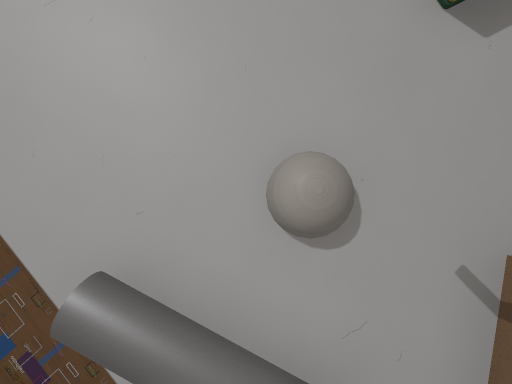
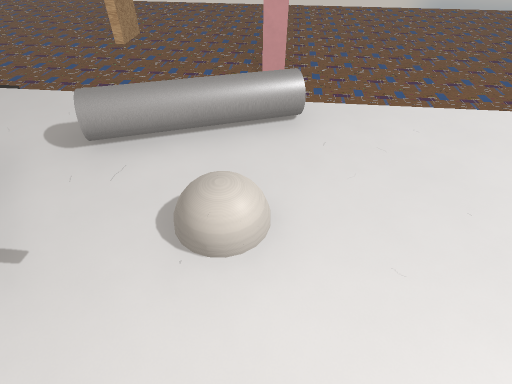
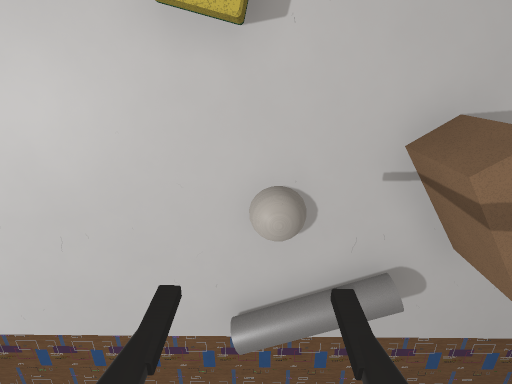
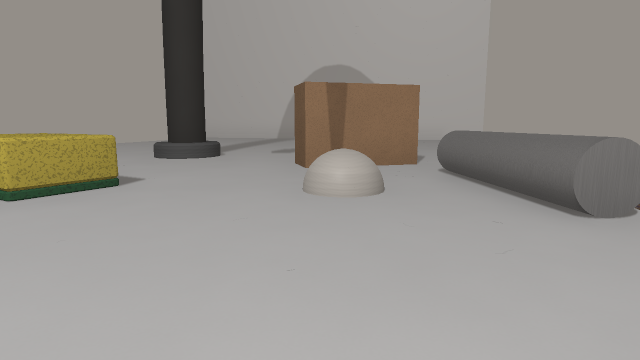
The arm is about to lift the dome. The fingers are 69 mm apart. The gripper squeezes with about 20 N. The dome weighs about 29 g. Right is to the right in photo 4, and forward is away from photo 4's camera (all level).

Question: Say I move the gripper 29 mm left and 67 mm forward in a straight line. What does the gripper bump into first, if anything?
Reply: Nothing
